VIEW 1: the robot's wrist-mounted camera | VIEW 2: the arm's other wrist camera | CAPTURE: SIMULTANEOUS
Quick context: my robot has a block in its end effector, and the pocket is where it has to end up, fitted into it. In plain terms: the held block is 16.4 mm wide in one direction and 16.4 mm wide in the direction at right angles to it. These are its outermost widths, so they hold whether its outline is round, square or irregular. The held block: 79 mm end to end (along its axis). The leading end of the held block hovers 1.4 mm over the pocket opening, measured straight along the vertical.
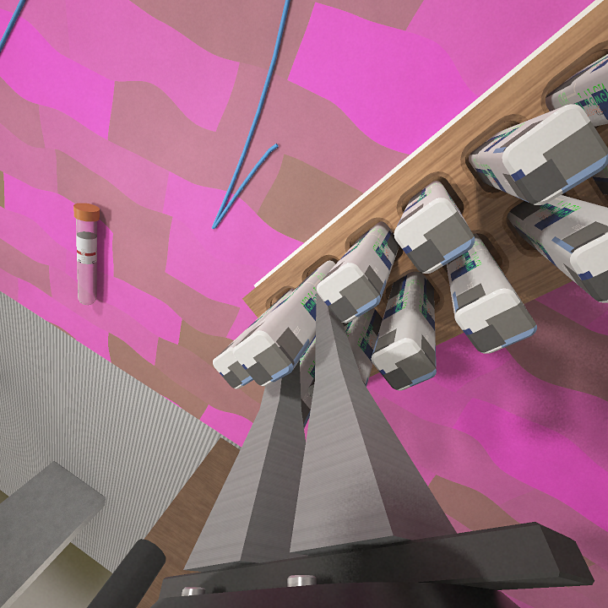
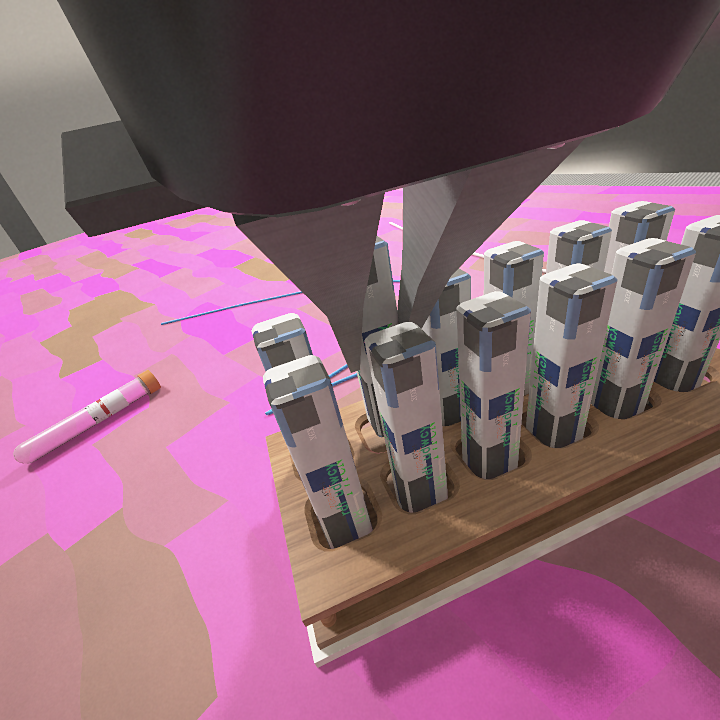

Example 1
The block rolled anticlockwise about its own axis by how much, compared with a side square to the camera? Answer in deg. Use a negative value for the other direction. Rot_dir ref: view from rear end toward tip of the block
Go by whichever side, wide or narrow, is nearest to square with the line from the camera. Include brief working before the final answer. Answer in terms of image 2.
Across its tip, its midline runs from (374, 427) to (405, 415)
Square to the camera, that would run from (373, 424) to (406, 418)
So it's rolled about 16° anticlockwise
Answer: 16
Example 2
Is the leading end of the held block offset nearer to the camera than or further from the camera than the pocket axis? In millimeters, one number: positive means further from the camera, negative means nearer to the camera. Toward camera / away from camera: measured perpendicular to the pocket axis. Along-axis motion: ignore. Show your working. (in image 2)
Image 2: tip at (389, 421), pocket at (387, 426)
Image 1: tip at (329, 279), pocket at (328, 282)
Let g be the gap along the axis, d the offset away from image 2's camera, and s the offset to the right in image 2
s ≈ 1.7 mm
In image 2 it looks 2.1 mm out along the axis: 0.71 g + 0.71 d = 2.1
In image 1 it looks -0.6 mm across the axis (right is positive): -0.87 d + 0.49 s = -0.6
Solving: g = 1.3 mm, d = 1.6 mm
Answer: 1.6
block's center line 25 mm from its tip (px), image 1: (314, 297)
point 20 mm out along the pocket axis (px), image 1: (316, 296)
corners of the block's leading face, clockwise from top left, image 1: (310, 275), (331, 260), (348, 282), (327, 297)
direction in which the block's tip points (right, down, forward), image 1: [0.34, -0.39, 0.86]
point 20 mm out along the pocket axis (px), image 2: (380, 391)
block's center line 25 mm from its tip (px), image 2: (381, 375)
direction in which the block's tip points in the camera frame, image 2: [0.18, 0.80, 0.57]
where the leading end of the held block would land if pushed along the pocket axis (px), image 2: (390, 423)
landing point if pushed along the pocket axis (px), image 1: (329, 278)
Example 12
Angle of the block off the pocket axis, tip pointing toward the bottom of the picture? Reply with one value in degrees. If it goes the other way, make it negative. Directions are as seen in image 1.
0
